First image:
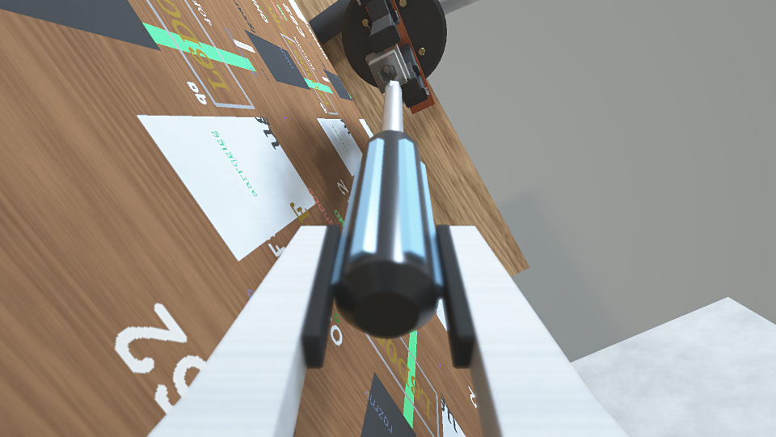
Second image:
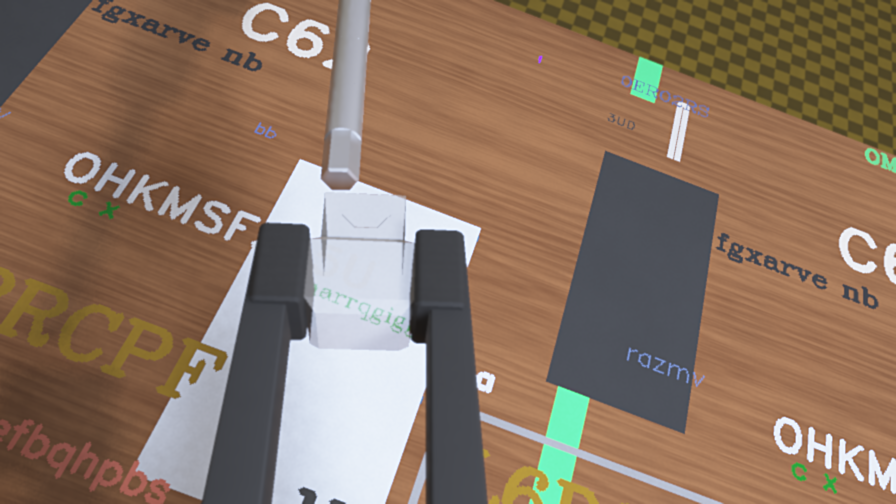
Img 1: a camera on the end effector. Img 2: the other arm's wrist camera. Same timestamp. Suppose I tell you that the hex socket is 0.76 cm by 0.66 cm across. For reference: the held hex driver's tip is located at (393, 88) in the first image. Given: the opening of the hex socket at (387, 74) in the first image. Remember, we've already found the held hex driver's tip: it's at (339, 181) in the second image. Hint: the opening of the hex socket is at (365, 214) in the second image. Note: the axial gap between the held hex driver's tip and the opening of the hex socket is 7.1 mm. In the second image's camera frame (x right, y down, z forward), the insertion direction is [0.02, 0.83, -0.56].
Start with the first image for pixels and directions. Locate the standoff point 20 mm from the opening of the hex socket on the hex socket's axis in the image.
(387, 84)

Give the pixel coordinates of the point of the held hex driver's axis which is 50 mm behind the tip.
(392, 124)

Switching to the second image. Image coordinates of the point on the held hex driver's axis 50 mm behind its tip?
(354, 8)

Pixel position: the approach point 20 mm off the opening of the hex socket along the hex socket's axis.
(370, 132)

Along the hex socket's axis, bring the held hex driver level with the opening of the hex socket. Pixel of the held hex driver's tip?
(336, 212)

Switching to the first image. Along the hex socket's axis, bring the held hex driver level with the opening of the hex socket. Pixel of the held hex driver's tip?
(393, 84)

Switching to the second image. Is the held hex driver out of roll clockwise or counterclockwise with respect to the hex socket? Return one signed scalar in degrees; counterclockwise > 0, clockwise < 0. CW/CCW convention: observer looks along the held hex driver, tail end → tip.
-3

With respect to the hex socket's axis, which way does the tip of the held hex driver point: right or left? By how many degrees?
0°

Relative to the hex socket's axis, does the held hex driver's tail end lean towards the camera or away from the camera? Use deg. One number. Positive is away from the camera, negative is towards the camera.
+1

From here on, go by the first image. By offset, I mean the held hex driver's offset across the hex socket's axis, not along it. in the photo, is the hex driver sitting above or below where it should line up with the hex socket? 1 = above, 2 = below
2

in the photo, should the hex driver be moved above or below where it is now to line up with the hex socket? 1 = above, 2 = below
1
